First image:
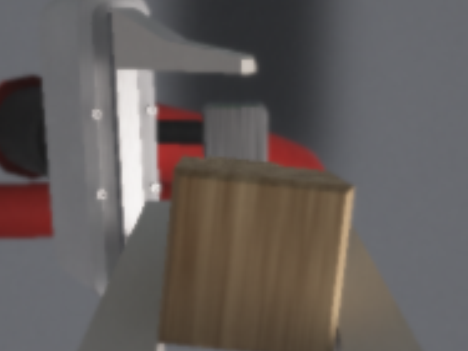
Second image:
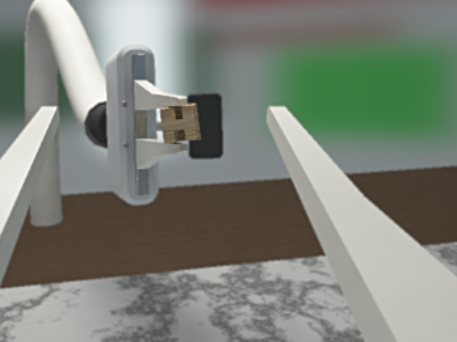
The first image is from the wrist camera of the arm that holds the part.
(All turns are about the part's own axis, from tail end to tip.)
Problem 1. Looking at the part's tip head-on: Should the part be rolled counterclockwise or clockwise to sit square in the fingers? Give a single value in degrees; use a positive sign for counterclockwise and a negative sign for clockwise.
-6
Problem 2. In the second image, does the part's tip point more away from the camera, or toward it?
toward
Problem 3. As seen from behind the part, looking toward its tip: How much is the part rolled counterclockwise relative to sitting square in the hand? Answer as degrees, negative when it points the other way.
-6
